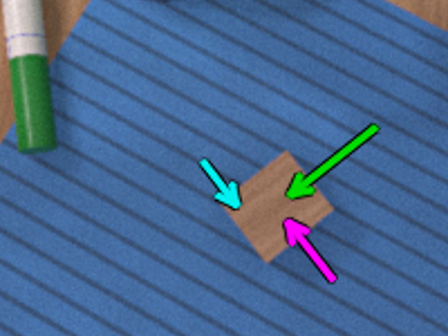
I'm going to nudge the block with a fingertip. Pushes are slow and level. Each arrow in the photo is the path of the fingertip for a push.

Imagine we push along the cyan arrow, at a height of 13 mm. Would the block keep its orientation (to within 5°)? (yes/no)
no
